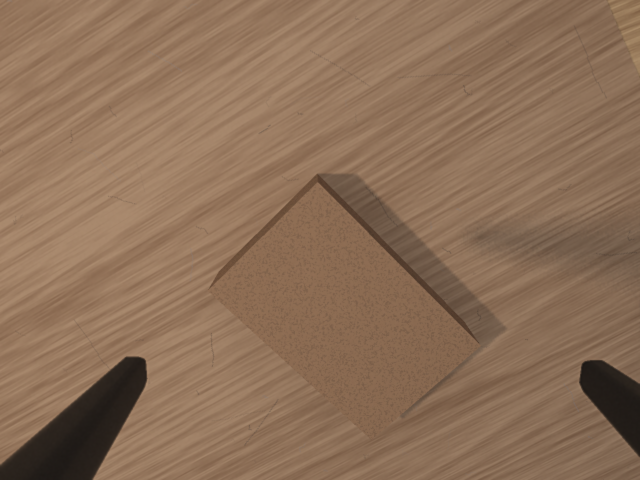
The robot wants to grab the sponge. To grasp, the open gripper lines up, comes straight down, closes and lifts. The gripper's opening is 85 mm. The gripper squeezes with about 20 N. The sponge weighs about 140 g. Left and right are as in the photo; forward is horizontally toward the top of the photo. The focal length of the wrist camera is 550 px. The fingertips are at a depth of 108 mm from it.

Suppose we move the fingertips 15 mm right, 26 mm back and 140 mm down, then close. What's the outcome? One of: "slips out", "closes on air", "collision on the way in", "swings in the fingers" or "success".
collision on the way in

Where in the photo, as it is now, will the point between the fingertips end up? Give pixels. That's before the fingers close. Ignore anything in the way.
[370, 279]

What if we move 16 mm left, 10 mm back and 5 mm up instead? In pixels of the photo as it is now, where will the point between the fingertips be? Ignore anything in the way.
[279, 432]

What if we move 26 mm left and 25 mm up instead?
[206, 449]
